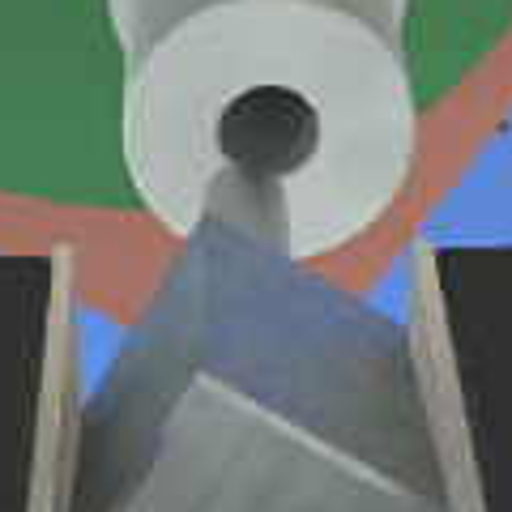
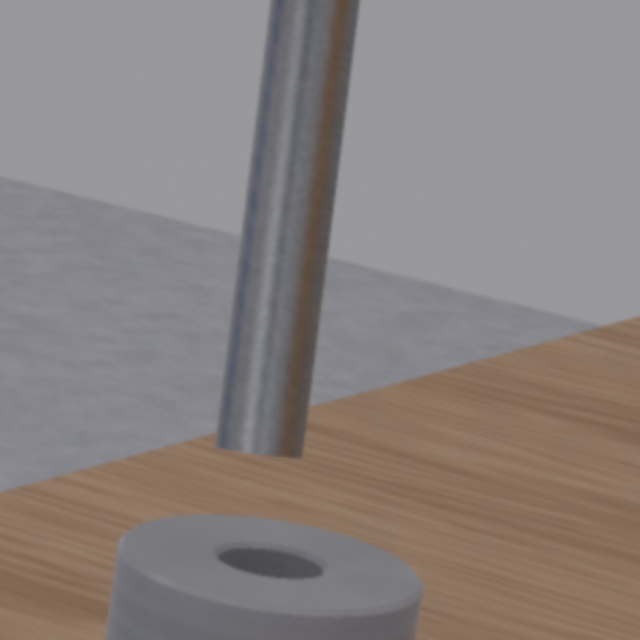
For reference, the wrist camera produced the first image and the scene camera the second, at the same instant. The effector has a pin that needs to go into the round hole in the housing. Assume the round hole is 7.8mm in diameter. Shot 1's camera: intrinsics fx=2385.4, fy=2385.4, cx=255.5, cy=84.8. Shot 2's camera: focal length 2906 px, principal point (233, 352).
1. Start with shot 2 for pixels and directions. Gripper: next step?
Tilt the pin's back end 11.3° nearer to the camera, pivoting on its tip. Shift the pin 2.1 mm to the right and 1.8 mm further from the camera. Then guide it straight in.
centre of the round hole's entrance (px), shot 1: (269, 133)
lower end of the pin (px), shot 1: (244, 204)
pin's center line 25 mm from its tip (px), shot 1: (246, 310)
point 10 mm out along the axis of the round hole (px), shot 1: (274, 192)
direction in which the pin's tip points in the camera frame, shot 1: [-0.01, -0.22, 0.98]
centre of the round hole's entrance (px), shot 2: (271, 560)
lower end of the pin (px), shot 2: (258, 452)
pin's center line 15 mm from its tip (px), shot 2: (284, 243)
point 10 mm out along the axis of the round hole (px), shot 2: (291, 427)
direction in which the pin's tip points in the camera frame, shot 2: [-0.12, 0.99, 0.02]
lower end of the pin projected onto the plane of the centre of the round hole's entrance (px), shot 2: (242, 563)
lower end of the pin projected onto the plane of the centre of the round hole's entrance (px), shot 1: (242, 155)
